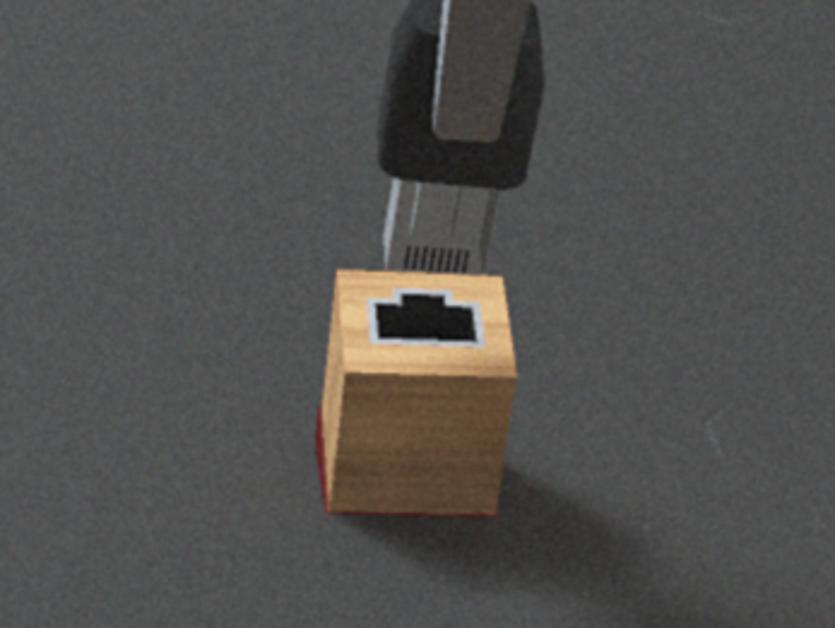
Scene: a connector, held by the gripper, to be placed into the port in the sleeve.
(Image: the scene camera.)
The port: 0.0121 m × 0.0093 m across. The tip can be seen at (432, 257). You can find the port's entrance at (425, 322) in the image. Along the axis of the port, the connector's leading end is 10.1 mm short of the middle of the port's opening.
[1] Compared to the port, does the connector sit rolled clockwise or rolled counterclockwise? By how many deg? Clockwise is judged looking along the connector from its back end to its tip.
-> Clockwise, 1 degree

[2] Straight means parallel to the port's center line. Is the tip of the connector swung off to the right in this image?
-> No.

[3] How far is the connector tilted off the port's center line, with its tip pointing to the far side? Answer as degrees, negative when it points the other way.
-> 1
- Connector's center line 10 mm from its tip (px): (444, 191)
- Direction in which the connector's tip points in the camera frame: [-0.22, 0.79, 0.58]
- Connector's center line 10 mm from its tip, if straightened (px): (441, 190)
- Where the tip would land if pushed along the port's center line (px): (423, 323)
